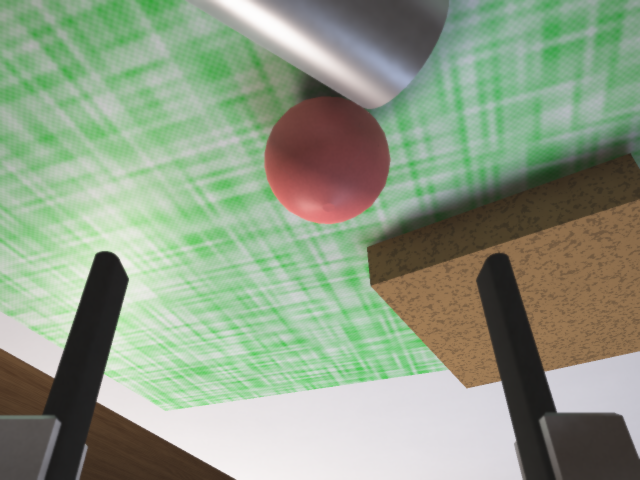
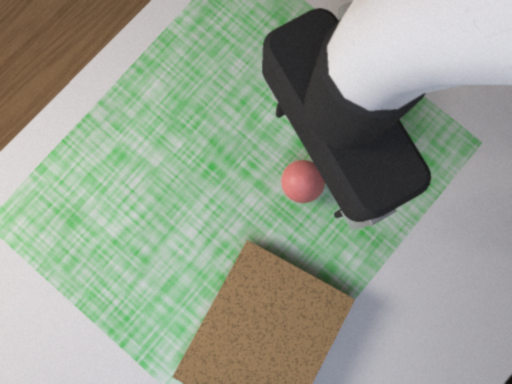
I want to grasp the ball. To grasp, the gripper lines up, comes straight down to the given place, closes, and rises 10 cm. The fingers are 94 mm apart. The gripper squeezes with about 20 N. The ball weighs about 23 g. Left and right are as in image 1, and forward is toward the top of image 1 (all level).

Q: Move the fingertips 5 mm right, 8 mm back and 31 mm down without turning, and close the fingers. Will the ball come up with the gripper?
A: No
